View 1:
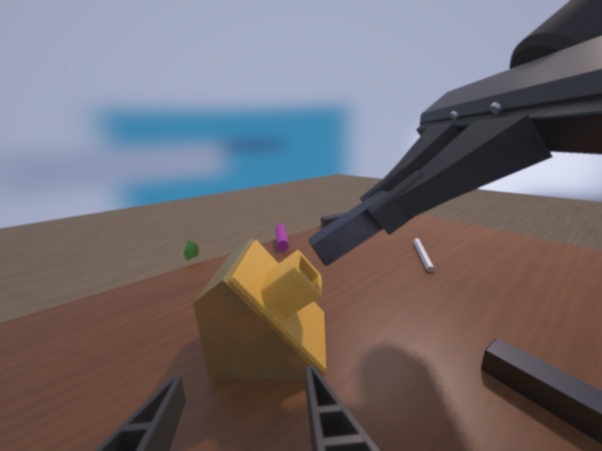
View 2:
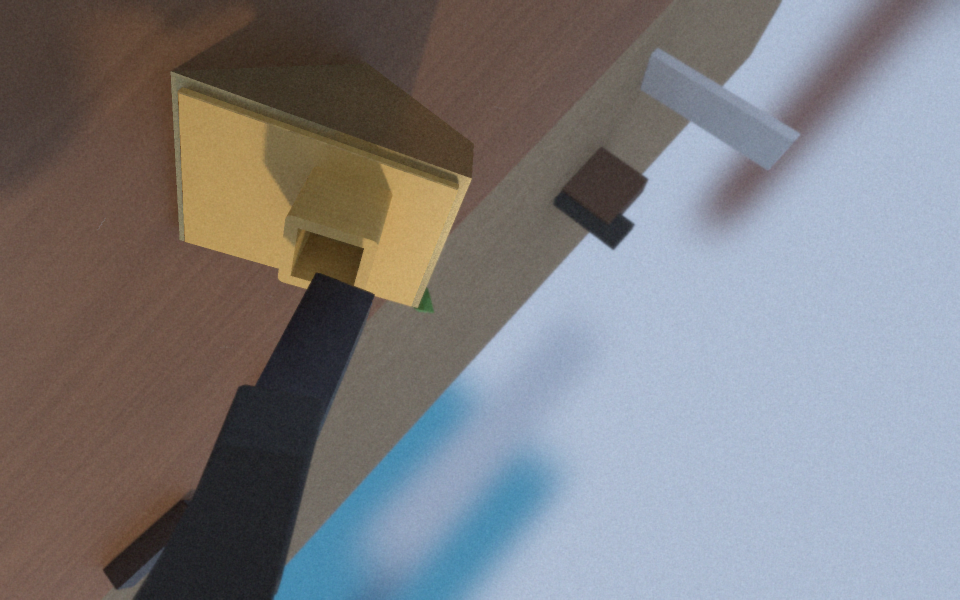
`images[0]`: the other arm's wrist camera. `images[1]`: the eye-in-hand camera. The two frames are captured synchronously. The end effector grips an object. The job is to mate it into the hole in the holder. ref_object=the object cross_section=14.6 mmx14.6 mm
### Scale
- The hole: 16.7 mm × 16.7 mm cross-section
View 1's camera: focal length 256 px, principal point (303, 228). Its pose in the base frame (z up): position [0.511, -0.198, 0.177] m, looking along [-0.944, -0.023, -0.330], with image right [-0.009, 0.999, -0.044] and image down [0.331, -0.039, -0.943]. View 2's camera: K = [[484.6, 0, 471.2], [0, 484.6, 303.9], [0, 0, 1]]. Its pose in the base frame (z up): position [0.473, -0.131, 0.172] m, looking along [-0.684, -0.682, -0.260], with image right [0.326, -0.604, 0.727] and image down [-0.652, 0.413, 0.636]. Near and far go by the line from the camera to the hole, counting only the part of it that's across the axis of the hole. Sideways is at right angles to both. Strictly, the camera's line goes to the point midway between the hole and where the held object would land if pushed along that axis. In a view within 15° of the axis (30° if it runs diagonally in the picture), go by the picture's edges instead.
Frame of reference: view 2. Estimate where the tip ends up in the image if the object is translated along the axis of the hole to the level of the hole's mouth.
(352, 270)
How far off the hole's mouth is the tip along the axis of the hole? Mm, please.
10.6 mm
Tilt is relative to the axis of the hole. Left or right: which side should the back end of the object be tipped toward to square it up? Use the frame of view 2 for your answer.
Right
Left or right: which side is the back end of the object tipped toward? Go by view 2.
Left
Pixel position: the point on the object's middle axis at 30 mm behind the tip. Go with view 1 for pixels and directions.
(361, 222)
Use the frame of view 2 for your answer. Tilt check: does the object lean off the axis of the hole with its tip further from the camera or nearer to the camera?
nearer
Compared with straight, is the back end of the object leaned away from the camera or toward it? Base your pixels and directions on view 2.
Away from the camera
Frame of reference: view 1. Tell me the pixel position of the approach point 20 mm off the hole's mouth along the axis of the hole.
(337, 251)
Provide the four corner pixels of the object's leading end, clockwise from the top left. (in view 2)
(320, 273), (372, 292), (363, 319), (316, 301)
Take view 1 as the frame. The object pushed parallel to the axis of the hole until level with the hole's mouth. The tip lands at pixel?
(301, 263)
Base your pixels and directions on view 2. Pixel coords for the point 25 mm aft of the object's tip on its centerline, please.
(302, 384)
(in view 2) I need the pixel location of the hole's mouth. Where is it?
(326, 262)
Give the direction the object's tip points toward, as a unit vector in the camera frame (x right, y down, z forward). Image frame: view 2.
[0.20, -0.77, 0.61]
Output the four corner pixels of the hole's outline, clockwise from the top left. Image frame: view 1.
(300, 254), (318, 274), (318, 289), (298, 268)
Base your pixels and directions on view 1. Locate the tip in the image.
(316, 252)
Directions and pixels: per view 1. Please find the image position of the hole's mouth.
(309, 271)
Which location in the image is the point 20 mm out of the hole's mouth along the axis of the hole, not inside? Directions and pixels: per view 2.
(304, 316)
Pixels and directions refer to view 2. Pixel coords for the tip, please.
(343, 297)
